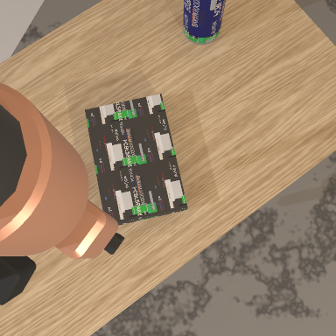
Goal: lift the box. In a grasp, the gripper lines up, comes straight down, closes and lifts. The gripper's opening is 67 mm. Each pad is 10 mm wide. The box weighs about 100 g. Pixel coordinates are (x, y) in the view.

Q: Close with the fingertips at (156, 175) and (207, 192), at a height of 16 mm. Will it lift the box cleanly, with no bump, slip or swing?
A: No
